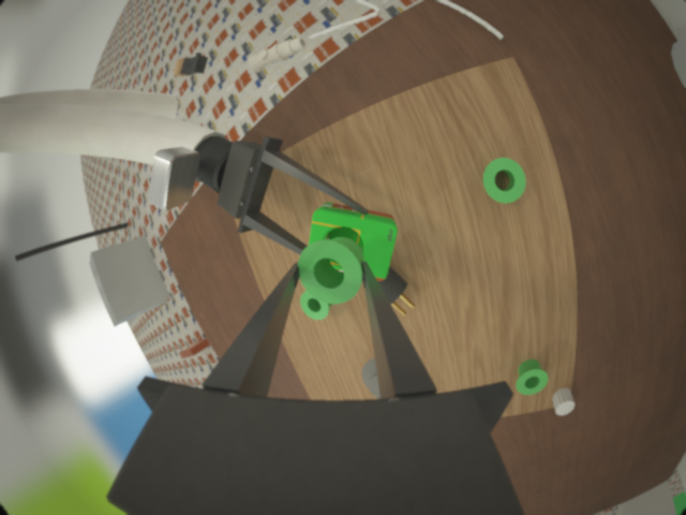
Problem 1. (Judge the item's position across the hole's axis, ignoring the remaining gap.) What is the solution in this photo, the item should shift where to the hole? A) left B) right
A

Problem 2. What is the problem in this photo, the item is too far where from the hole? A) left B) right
B

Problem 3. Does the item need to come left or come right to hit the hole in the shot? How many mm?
Left, 2.2 mm

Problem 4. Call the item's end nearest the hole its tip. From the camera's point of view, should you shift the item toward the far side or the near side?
The far side

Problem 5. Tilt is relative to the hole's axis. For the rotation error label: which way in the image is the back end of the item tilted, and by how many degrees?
Left, 11°

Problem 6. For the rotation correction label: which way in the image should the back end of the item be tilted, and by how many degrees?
Right, 11°

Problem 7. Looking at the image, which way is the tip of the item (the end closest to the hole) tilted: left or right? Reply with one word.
right
